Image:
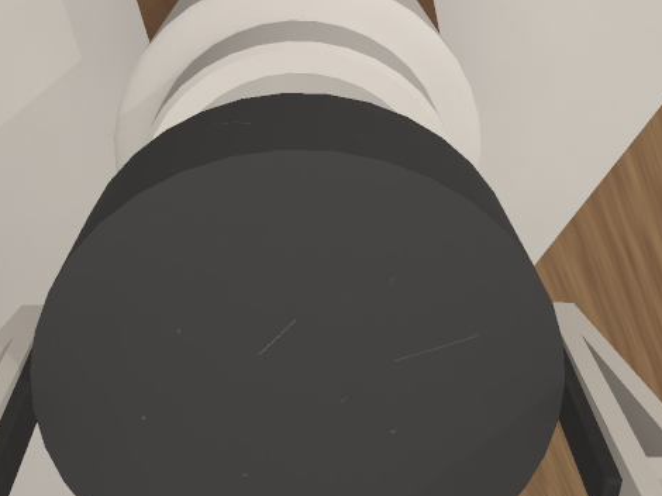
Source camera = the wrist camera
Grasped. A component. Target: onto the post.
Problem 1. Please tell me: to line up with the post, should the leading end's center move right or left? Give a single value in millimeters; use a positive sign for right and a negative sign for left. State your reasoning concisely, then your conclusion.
Leading end at (298,303), post at (298,200)
Gap along the axis ≈ 27.8 mm
Pushed straight on, it lands at (298,200)
Its miss has a component of 0.2 px right
Scale that way ≈ 6.45 px/mm
Offset = 0.2 / 6.45 = 0.0 mm
So: 0.0
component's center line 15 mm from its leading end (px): (298,385)
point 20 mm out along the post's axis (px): (298,268)
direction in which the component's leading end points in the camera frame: [-0.01, -0.32, 0.95]
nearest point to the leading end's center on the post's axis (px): (298,302)
